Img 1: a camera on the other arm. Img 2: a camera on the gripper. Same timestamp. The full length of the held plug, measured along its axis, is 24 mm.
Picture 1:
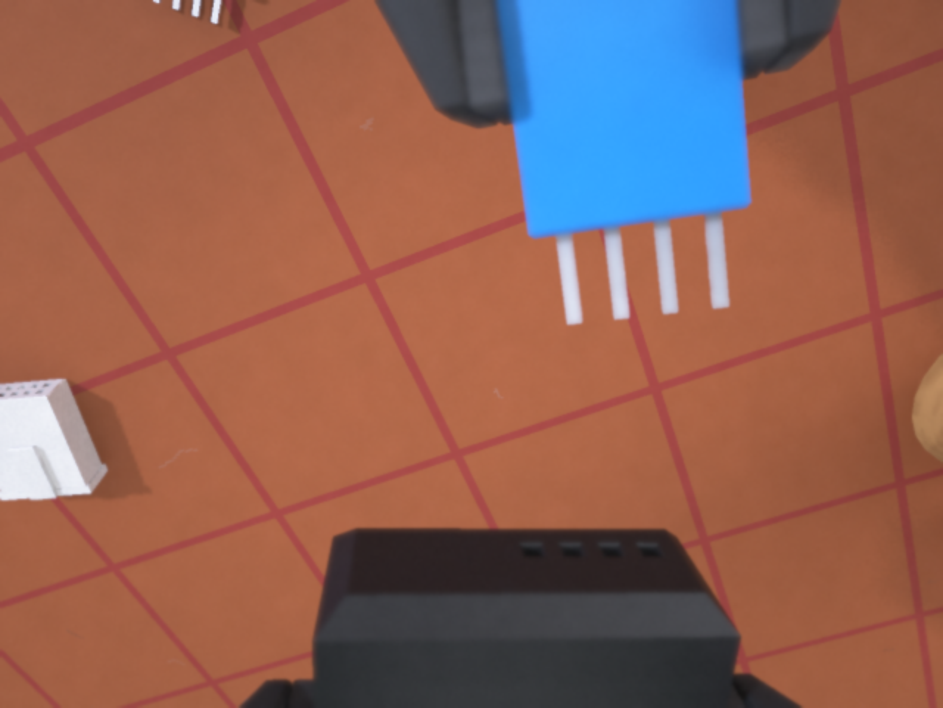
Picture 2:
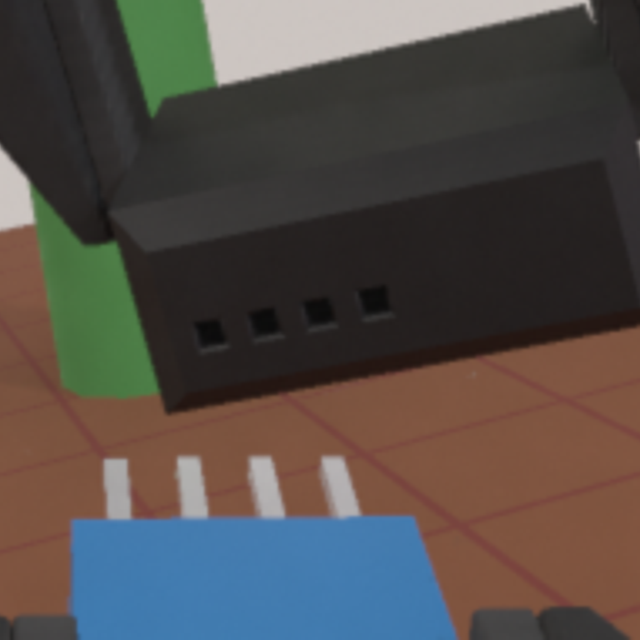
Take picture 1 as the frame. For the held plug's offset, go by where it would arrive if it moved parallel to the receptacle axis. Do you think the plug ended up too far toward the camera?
Yes
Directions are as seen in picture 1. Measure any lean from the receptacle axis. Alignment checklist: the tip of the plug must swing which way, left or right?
left
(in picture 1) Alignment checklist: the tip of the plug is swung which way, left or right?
right
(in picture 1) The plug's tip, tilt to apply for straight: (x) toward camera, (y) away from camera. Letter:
y
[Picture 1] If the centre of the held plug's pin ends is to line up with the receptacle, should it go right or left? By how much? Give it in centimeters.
0.19 cm left
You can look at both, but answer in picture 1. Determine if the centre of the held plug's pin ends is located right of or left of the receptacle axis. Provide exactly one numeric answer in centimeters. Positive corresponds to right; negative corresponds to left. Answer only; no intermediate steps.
0.19
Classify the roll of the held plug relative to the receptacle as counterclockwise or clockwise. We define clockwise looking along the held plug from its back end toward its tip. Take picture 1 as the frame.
clockwise
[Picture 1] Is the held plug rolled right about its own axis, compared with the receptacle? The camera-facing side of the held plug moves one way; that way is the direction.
no
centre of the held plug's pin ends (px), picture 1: [645, 314]
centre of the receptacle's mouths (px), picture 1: [592, 549]
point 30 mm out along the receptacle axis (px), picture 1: [633, 199]
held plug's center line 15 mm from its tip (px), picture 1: [623, 104]
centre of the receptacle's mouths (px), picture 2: [291, 319]
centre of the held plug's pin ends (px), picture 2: [223, 467]
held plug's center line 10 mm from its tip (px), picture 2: [249, 608]
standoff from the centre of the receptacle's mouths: 2.20 cm
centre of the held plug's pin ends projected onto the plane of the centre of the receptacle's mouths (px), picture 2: [263, 278]
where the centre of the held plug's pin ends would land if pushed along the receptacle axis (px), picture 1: [612, 569]
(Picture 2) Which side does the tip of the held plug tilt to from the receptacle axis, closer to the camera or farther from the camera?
closer
